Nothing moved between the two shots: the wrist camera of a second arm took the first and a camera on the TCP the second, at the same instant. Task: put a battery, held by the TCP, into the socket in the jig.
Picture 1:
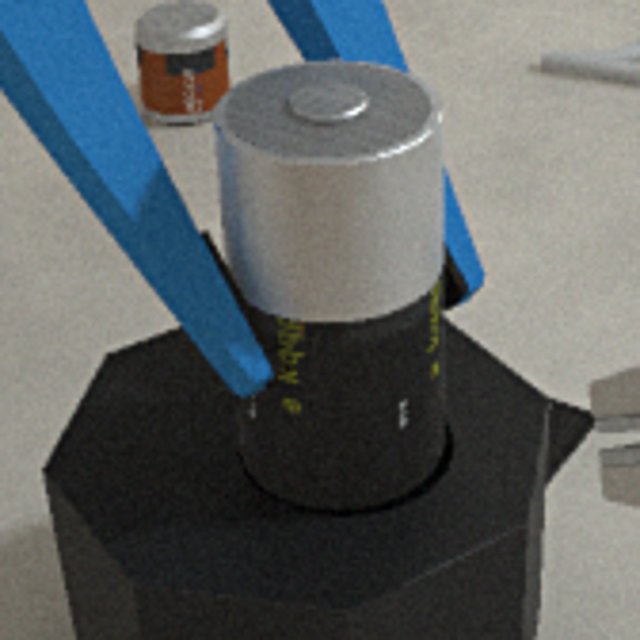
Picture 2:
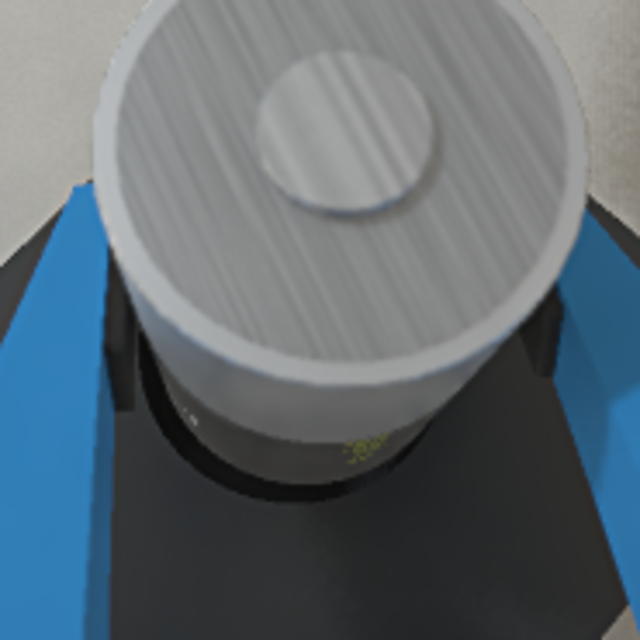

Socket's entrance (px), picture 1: x=346, y=445
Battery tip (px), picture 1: x=342, y=444
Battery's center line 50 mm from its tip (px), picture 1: x=330, y=174
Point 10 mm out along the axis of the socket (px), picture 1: x=344, y=396
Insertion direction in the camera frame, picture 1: [-0.02, 0.84, 0.54]
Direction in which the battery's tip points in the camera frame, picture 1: [-0.02, 0.84, 0.54]
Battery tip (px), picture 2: x=305, y=339
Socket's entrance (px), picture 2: x=294, y=348
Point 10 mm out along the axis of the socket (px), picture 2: x=297, y=328
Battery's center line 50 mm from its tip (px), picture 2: x=333, y=192
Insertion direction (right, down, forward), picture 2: [-0.01, 0.39, 0.92]
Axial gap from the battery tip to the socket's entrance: 1.2 mm
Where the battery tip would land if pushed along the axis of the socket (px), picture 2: x=304, y=342
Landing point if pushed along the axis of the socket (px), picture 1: x=342, y=450
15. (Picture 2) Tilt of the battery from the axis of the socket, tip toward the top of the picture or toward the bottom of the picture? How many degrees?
0°
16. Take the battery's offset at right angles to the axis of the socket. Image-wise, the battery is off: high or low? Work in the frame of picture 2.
High
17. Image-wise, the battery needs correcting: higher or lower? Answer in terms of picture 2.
Lower
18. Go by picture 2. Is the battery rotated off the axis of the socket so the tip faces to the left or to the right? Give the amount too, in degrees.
0°
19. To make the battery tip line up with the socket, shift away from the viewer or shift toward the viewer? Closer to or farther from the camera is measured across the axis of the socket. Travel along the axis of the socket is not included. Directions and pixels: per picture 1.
Away
